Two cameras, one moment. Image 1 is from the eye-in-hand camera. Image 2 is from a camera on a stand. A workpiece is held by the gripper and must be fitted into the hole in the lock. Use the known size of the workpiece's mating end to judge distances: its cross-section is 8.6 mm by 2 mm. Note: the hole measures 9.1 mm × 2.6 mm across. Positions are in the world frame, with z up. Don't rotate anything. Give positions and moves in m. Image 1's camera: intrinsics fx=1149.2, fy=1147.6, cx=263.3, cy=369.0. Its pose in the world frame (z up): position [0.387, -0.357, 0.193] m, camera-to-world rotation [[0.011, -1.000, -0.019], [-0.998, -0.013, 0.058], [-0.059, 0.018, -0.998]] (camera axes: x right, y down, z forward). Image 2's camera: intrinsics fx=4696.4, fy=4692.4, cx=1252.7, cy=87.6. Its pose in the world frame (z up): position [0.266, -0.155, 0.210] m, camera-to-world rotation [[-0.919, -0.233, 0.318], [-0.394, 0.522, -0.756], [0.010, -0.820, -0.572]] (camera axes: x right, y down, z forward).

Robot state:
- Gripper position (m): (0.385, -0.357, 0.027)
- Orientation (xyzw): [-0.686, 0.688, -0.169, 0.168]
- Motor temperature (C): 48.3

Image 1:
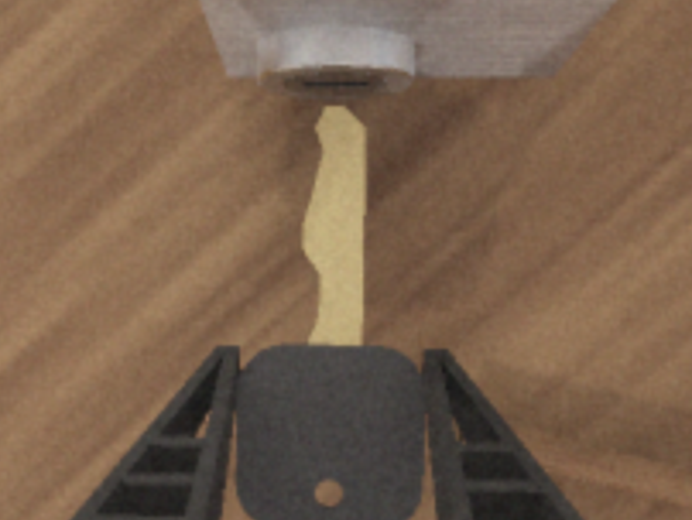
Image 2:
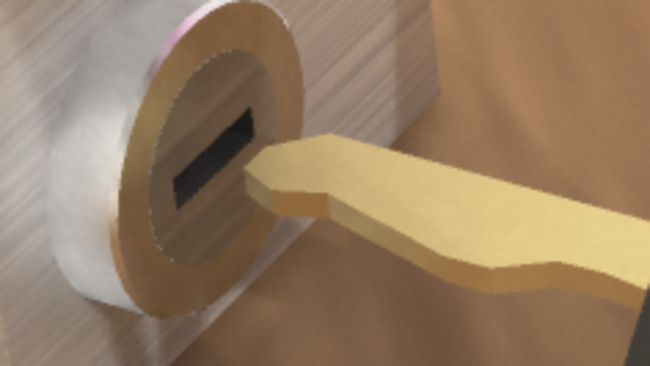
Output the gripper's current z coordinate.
0.027
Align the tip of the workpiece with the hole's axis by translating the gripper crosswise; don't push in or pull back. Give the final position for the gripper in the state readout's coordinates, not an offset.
(0.385, -0.357, 0.027)
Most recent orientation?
[-0.686, 0.688, -0.169, 0.168]
